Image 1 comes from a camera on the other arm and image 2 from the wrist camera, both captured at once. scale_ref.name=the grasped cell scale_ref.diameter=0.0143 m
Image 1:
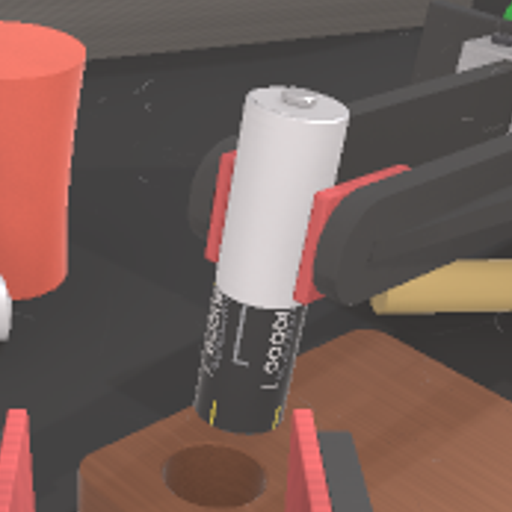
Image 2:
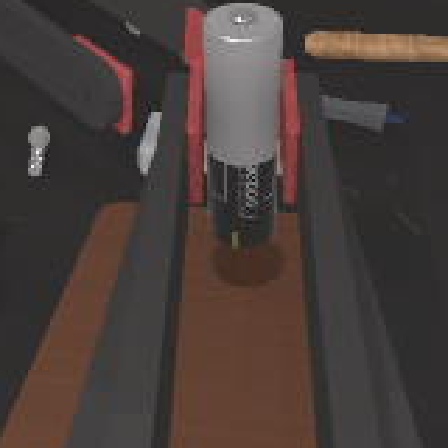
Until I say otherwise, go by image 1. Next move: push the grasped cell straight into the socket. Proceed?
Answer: Not yet. Swing the grasped cell's upper end 3° left and 4° towards the camera, pivoting on its bottom. Shift the grasped cell 0.25 cm left and 0.16 cm towards the camera. Then guide it straight in.

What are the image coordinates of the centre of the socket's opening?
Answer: (214, 473)

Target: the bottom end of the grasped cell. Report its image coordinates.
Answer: (238, 412)

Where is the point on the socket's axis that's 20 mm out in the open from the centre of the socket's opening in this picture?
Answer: (226, 372)

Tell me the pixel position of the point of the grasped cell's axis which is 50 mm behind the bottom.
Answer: (298, 102)

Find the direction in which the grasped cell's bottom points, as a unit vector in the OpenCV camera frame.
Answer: [-0.13, 0.81, 0.57]

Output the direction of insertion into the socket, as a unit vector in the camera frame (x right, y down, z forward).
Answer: [-0.07, 0.78, 0.63]

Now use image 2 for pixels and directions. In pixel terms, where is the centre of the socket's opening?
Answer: (247, 259)

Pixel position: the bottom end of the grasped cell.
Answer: (242, 225)

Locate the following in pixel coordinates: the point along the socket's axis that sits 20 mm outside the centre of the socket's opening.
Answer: (248, 186)

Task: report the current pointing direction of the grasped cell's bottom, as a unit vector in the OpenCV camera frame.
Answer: [0.00, 0.82, 0.58]

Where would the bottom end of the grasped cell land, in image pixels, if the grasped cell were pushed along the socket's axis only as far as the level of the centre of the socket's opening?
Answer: (242, 267)

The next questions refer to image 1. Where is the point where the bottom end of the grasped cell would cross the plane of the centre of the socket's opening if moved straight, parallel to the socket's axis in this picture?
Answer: (230, 469)
